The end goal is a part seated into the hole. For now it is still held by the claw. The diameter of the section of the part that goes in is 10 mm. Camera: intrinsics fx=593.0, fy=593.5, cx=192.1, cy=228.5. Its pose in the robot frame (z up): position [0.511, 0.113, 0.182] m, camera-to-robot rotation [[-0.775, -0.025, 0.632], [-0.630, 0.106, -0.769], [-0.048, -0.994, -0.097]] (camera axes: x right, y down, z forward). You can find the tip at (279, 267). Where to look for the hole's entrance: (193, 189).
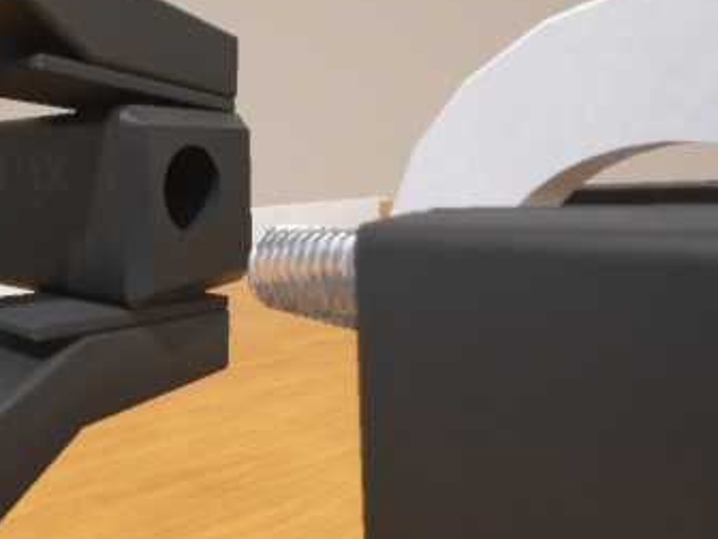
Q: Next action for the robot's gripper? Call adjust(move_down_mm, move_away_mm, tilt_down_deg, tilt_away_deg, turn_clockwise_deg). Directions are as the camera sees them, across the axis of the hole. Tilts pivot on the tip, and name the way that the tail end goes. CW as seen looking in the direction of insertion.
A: adjust(-8.7, -1.3, -1, 20, 0)
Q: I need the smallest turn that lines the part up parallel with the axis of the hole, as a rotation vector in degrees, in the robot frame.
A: [0, -2, 19]
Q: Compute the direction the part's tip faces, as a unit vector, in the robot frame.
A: [0.94, -0.33, -0.01]
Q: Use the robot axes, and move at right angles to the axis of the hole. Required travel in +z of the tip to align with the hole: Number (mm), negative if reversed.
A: 8.8
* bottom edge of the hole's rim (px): (191, 234)
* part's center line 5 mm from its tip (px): (309, 272)
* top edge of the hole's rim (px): (195, 145)
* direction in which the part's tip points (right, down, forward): [-0.52, -0.05, 0.85]
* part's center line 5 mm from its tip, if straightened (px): (319, 271)
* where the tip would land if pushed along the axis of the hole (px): (196, 259)
